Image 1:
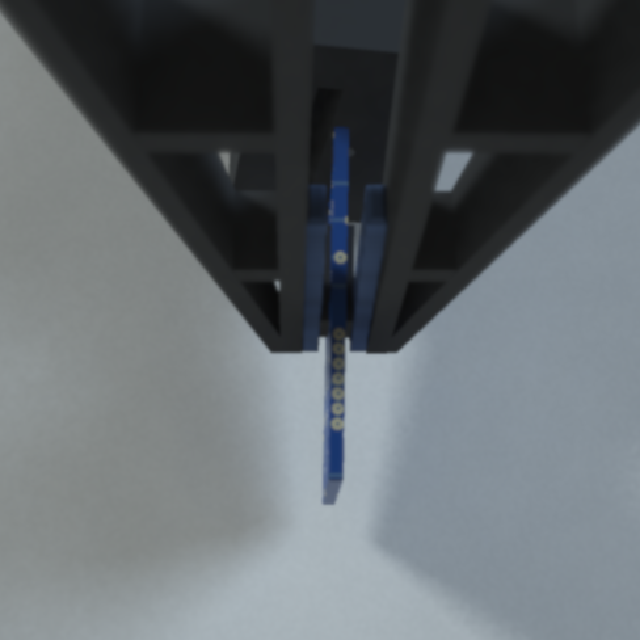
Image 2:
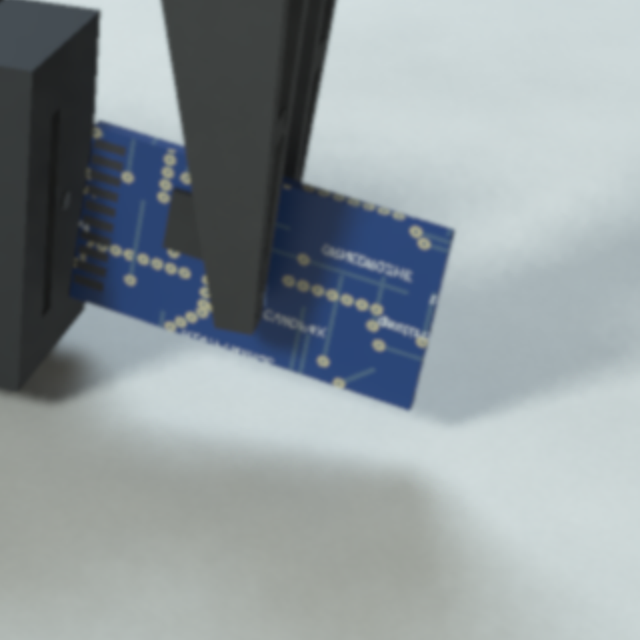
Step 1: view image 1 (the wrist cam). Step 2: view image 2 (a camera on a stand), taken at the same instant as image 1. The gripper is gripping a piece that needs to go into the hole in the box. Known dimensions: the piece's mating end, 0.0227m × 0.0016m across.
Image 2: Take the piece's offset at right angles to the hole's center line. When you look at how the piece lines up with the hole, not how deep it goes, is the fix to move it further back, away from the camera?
No
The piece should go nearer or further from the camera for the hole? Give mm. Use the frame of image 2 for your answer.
Nearer, 2.9 mm.
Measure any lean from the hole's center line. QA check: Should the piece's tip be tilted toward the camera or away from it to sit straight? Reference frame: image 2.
The tip should be tilted 3° away from the camera.
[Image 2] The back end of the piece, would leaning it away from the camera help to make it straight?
No
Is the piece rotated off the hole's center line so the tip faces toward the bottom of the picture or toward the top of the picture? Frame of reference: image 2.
up
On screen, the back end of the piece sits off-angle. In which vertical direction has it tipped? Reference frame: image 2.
Down
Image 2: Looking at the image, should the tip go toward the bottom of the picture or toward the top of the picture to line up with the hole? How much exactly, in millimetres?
down, 1.1 mm
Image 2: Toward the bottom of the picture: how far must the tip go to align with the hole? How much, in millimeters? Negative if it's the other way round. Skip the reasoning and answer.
1.1
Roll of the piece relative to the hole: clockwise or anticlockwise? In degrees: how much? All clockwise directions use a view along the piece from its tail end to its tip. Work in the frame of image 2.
anticlockwise, 9°
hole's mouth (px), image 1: [312, 146]
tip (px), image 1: [337, 168]
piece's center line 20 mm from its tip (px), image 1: [334, 326]
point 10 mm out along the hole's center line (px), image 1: [313, 219]
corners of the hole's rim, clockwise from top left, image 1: [318, 87], [343, 89], [307, 197], [286, 195]
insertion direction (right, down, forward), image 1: [0.00, -0.93, 0.38]
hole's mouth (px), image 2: [51, 213]
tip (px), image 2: [82, 209]
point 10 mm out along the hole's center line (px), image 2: [138, 229]
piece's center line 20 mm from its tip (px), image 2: [255, 265]
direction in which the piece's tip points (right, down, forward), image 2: [-0.91, -0.26, 0.33]
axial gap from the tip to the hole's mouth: 2.7 mm
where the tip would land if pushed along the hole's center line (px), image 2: [60, 205]
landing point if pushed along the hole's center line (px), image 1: [337, 149]
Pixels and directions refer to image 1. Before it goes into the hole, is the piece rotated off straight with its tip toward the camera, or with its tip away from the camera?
It's rotated with its tip toward the camera.
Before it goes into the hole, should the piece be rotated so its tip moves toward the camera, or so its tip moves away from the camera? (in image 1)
It should be rotated so its tip moves away from the camera.
